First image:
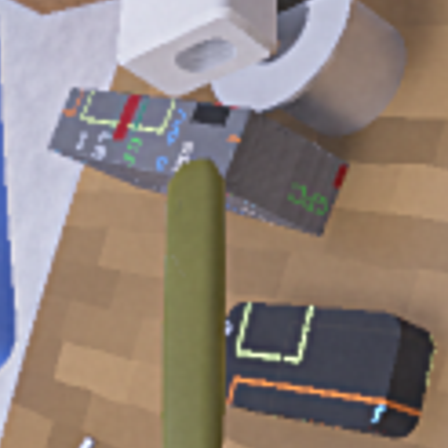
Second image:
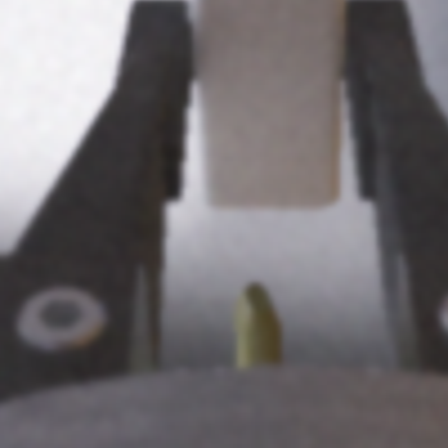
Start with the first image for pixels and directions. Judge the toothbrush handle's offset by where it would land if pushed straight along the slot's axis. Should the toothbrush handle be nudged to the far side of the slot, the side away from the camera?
Yes
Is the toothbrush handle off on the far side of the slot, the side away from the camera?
No
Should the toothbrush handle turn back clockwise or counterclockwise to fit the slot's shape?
counterclockwise
